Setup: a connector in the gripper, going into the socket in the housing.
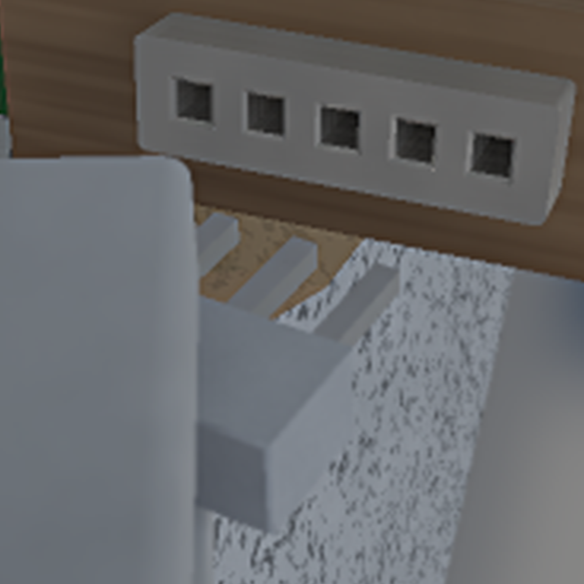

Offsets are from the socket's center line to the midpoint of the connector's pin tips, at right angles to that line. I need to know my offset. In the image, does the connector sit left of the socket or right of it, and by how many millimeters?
Left of it, 2.9 mm
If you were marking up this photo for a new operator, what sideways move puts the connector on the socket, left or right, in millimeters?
Right, 2.9 mm
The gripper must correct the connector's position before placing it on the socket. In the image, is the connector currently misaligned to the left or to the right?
To the left
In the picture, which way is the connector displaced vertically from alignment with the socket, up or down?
Down
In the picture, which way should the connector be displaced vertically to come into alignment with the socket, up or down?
Up
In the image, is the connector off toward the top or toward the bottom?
Bottom
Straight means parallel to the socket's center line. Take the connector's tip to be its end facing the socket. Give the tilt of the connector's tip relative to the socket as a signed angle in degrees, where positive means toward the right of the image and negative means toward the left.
+9.7°
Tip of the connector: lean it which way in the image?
Left
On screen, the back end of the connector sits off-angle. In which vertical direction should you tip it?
Up
